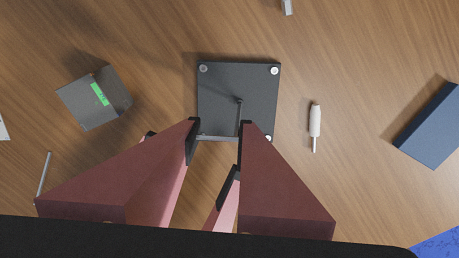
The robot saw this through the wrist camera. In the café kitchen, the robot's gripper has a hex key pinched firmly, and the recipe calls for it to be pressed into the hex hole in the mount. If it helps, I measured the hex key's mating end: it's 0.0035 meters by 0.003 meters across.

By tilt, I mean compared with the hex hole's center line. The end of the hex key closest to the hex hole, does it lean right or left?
It leans right.

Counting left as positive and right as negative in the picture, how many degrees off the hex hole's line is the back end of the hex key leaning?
5°
